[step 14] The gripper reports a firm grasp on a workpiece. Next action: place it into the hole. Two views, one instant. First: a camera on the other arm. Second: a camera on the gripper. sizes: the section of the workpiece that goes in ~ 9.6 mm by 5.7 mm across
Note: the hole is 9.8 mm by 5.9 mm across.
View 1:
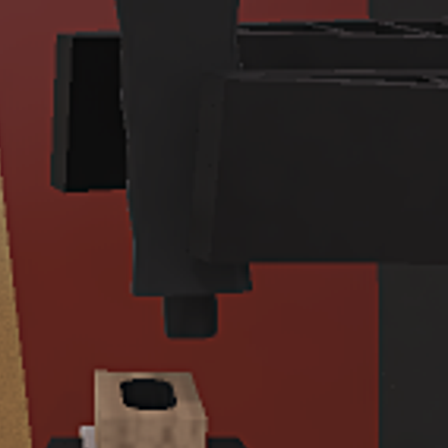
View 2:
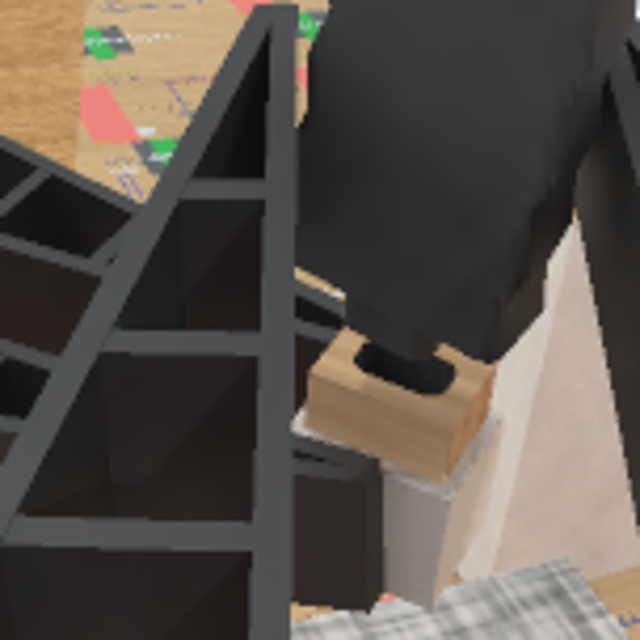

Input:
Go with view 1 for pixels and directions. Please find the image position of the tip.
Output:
(190, 329)

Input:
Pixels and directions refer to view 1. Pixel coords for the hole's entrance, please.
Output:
(148, 393)

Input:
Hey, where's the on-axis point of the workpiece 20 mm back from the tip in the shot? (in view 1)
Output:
(182, 146)

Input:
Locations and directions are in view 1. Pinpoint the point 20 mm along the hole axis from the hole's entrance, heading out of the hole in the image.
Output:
(153, 216)

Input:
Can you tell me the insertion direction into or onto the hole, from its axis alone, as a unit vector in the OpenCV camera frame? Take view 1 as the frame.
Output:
[0.00, 0.91, 0.41]

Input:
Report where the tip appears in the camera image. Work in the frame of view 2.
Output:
(391, 330)

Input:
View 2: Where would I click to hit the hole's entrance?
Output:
(405, 366)

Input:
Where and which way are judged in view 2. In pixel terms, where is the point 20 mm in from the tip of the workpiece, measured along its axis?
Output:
(440, 148)

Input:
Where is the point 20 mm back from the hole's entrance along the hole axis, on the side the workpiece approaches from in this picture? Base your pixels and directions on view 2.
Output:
(429, 197)

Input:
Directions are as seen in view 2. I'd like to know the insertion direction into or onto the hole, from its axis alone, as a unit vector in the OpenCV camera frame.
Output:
[-0.07, 0.85, 0.52]

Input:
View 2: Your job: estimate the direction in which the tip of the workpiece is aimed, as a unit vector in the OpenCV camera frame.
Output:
[-0.17, 0.85, 0.50]

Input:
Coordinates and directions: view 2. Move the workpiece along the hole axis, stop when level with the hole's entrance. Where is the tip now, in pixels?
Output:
(383, 391)

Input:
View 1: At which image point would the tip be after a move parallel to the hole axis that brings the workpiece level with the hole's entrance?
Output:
(187, 395)

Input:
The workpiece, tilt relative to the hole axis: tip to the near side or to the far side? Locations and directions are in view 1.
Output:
Near side

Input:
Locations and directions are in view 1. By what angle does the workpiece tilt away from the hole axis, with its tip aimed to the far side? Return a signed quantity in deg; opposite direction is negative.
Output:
-4

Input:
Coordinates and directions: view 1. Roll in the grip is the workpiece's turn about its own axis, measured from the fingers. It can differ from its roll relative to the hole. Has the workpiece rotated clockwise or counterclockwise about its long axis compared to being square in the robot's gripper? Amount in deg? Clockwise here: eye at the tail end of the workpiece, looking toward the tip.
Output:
31 degrees clockwise

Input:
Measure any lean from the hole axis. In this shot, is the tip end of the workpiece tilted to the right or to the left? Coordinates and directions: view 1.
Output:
It's tilted to the right.

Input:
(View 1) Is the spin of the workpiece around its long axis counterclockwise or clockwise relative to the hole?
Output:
Clockwise
